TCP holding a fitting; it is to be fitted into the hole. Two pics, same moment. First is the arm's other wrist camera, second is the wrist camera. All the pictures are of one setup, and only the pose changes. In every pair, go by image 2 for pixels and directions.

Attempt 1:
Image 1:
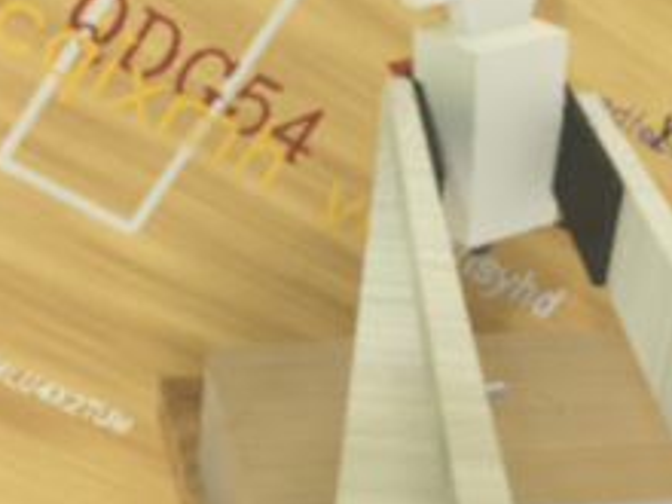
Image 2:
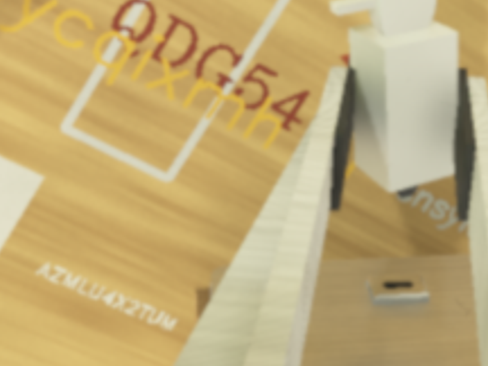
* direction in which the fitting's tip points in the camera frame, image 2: [0.04, 0.92, 0.38]

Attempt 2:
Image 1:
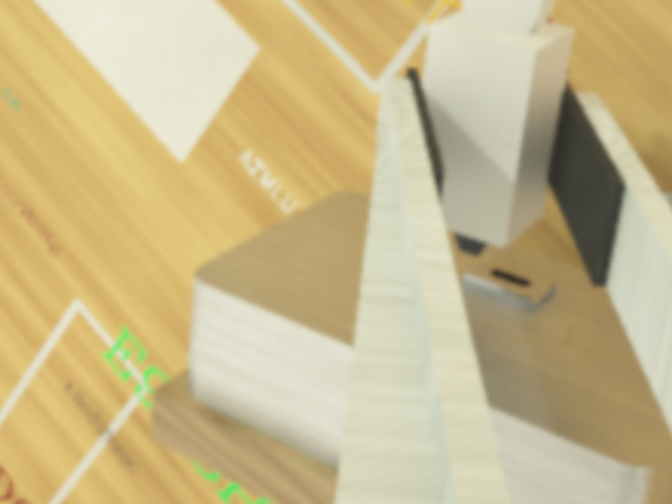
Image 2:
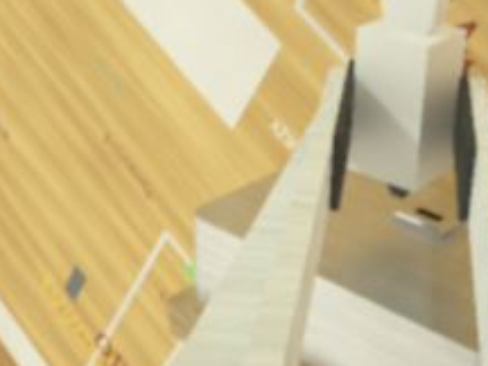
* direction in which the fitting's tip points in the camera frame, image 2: [-0.07, 0.93, 0.37]
